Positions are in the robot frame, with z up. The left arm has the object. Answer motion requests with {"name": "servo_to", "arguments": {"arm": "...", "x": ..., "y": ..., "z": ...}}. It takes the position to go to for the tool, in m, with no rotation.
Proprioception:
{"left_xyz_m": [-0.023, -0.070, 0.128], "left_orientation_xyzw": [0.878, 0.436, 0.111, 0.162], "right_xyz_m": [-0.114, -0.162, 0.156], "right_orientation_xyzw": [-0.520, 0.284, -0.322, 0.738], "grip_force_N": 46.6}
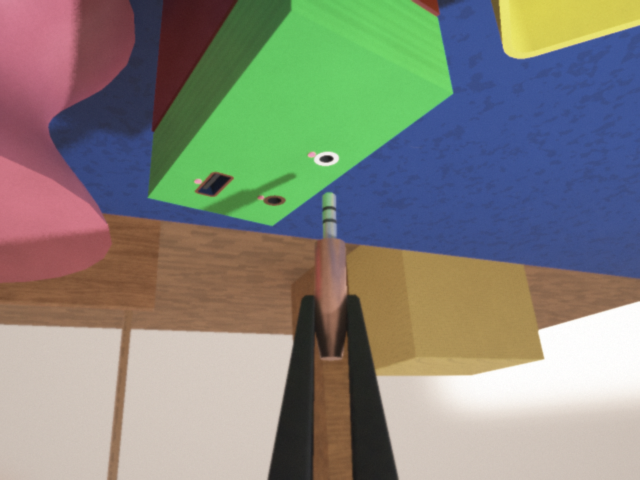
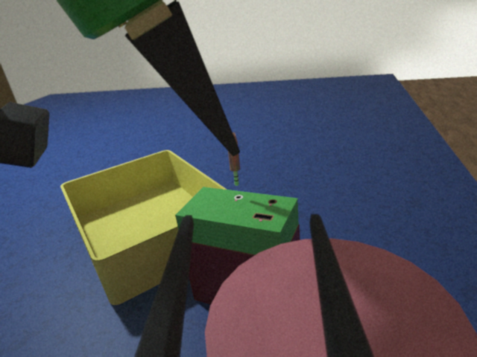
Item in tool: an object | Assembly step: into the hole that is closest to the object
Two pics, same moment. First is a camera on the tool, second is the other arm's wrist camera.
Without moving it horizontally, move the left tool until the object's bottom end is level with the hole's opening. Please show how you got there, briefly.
Now at [-0.023, -0.070, 0.128]
Move by [0.000, 0.000, -0.011]
x: -0.023 + 0.000 = -0.023
y: -0.070 + 0.000 = -0.070
z: 0.128 - 0.011 = 0.117
Final answer: {"name": "servo_to", "arguments": {"arm": "left", "x": -0.023, "y": -0.070, "z": 0.117}}

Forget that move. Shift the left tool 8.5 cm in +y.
{"name": "servo_to", "arguments": {"arm": "left", "x": -0.023, "y": 0.015, "z": 0.128}}
